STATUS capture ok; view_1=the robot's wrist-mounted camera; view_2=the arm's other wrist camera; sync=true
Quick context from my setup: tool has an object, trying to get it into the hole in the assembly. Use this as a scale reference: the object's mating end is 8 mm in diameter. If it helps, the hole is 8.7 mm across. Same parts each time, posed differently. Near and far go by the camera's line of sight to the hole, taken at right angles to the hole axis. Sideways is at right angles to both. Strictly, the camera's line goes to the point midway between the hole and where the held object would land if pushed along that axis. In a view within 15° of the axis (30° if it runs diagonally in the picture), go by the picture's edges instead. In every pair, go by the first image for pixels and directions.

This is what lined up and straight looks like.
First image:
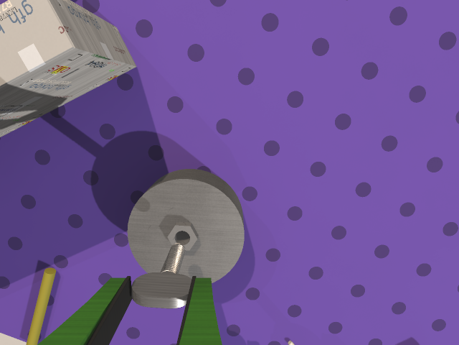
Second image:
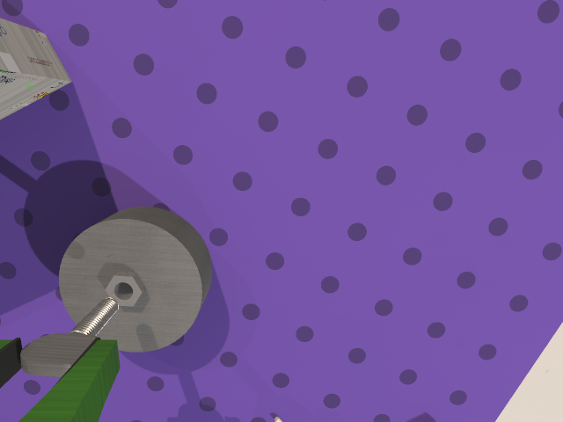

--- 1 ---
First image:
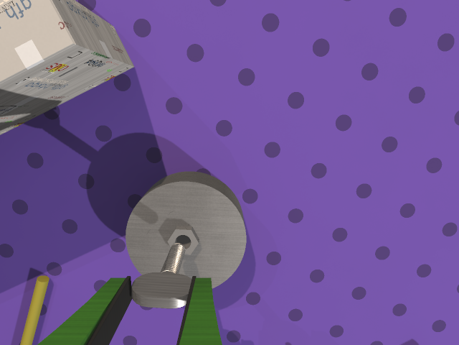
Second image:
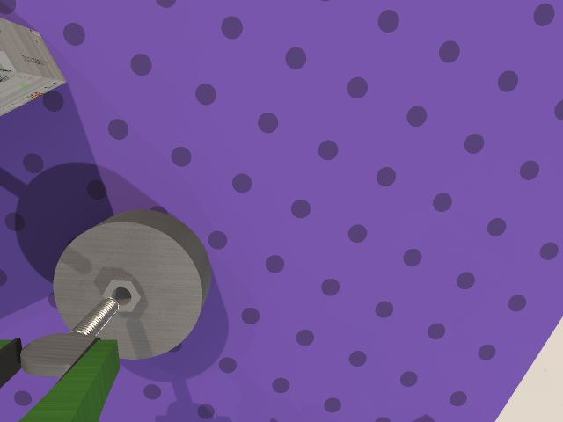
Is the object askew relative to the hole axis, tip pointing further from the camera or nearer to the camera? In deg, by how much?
Nearer, 1 degree
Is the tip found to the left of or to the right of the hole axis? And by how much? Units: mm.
Left, 1.4 mm

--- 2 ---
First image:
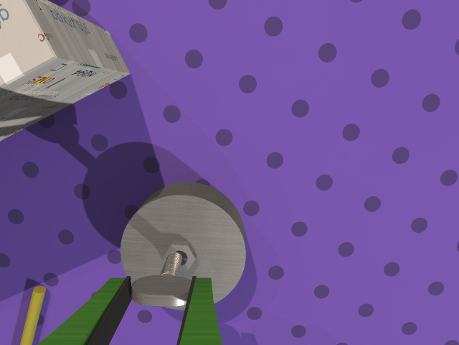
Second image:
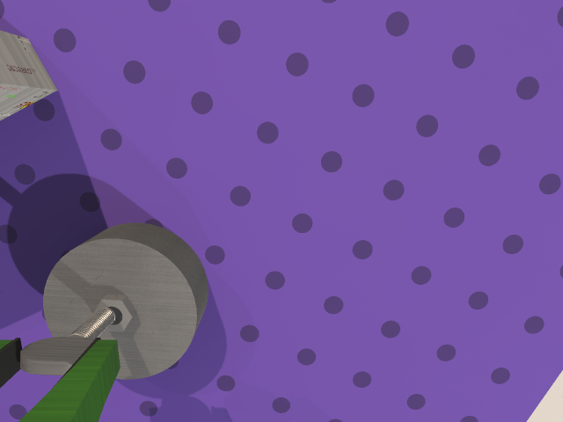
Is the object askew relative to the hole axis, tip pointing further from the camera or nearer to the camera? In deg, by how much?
Further, 8 degrees
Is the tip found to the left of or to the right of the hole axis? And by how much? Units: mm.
Left, 2.1 mm
